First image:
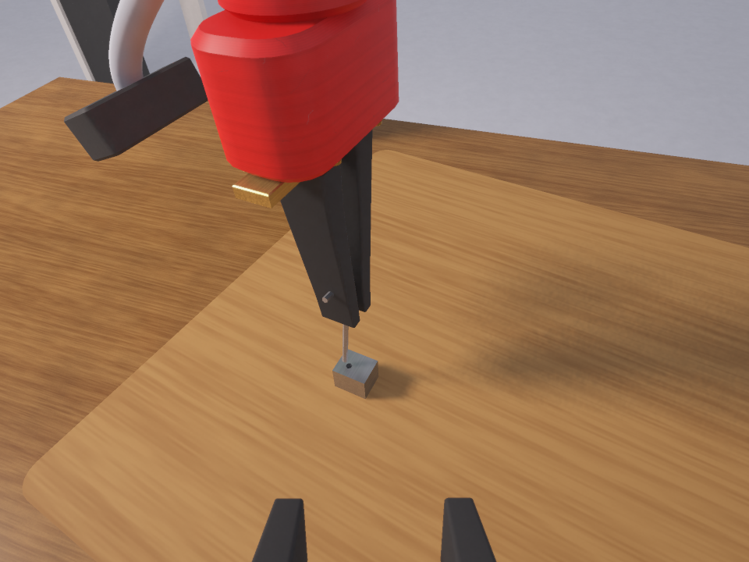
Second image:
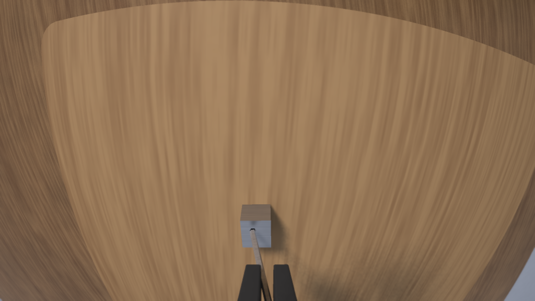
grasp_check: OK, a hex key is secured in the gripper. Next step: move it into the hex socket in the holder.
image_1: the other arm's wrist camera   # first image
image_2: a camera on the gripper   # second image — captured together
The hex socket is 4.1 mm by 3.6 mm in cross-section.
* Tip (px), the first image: (345, 360)
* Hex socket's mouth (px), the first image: (349, 365)
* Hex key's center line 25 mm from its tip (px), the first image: (345, 330)
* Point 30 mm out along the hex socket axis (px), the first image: (345, 335)
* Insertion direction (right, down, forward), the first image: [0.03, 0.70, 0.71]
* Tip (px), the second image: (252, 231)
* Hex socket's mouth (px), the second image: (253, 230)
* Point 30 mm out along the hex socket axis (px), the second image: (250, 265)
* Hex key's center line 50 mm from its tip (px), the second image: (267, 298)
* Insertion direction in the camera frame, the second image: [0.00, -0.39, 0.92]
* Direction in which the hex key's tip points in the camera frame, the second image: [-0.18, -0.38, 0.91]
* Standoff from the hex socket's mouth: 4 mm
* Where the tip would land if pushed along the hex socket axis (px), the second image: (252, 227)
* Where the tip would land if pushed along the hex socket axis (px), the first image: (345, 364)
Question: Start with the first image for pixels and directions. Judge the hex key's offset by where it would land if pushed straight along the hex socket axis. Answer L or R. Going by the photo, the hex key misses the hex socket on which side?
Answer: L
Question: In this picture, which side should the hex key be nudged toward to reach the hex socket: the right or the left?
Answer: It should be nudged toward the right.
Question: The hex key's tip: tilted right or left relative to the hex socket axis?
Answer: Left
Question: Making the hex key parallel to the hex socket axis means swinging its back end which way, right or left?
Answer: Left
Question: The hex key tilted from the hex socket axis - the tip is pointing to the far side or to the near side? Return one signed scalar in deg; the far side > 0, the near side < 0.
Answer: -8
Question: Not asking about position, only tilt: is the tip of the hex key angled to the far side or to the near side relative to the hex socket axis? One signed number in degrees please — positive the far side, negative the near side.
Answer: -8
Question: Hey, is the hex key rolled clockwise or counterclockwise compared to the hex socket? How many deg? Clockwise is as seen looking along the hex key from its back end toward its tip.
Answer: Unclear from this view: somewhere between 7 deg clockwise and 40 deg counterclockwise. A closer look or another angle would help.
